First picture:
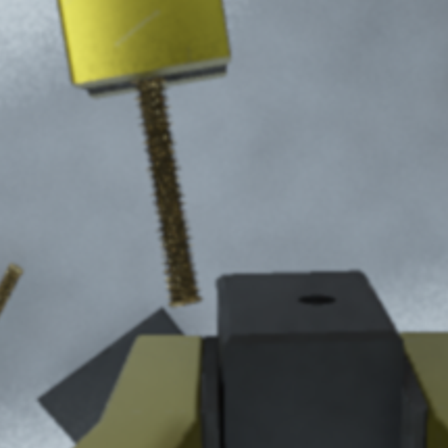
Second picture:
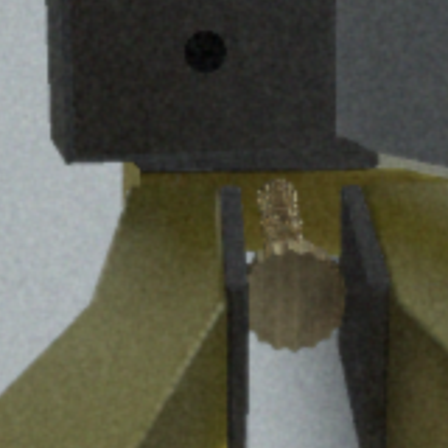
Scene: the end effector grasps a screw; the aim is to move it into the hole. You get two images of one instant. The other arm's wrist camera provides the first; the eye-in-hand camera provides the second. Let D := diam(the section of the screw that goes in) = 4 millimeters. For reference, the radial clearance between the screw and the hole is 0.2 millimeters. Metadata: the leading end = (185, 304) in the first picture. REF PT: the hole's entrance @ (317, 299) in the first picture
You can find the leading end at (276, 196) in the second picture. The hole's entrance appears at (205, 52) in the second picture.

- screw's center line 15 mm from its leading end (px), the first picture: (163, 166)
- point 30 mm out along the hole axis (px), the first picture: (318, 29)
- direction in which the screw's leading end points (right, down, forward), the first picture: [0.16, 0.98, 0.15]
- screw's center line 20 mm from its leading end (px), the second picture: (286, 259)
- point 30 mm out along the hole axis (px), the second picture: (262, 79)
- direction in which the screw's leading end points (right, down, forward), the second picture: [0.02, -0.34, 0.94]
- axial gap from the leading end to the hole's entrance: 1.8 mm
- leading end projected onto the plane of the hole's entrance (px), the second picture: (273, 193)
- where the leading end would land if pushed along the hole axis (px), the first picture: (186, 319)
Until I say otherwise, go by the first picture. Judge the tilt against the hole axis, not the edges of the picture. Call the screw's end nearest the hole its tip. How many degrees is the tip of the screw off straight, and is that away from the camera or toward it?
9°, toward the camera
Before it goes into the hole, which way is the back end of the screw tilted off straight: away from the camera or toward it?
The back end is tilted 9° away from the camera.
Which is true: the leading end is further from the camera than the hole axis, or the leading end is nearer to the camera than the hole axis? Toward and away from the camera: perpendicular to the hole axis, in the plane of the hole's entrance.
nearer
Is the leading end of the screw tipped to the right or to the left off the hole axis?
right
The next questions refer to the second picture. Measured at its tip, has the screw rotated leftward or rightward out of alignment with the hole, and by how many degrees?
Rightward, 9°
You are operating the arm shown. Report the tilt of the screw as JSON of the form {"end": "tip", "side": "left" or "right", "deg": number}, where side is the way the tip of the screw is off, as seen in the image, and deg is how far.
{"end": "tip", "side": "right", "deg": 9}
